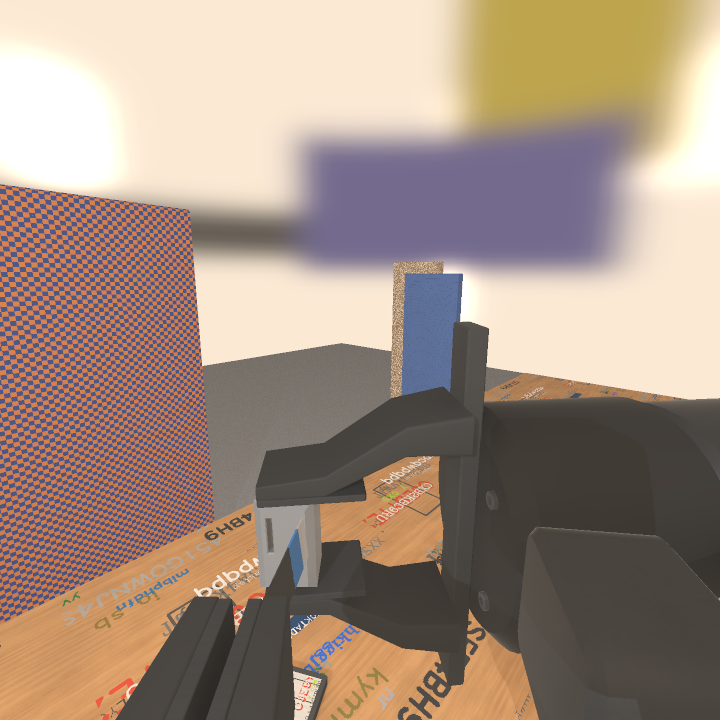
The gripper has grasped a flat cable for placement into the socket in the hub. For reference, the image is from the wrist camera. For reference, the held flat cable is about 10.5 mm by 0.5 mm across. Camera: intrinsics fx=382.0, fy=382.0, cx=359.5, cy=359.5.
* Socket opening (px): [269, 536]
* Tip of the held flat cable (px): [304, 536]
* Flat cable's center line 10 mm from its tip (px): [291, 568]
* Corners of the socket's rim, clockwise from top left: [265, 518], [271, 518], [273, 553], [268, 553]
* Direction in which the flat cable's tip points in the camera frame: [0.15, -0.23, 0.96]
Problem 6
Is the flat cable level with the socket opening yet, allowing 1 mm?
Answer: No
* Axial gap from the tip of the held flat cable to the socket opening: 1.66 cm
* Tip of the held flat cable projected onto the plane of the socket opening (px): [313, 496]
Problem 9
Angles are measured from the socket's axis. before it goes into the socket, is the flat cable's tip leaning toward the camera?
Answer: yes
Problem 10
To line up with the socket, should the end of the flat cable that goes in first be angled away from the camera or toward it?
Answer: away
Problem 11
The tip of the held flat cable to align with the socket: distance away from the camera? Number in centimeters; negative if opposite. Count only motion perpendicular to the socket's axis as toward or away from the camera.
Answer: +1.62
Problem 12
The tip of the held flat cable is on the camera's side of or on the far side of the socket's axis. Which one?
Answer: Camera's side
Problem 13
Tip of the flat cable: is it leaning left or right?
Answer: Right.
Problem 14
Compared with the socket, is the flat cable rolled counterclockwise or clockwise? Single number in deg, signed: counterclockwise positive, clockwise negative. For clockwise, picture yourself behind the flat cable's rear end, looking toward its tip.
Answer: +5
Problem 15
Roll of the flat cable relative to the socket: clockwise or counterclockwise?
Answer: Counterclockwise
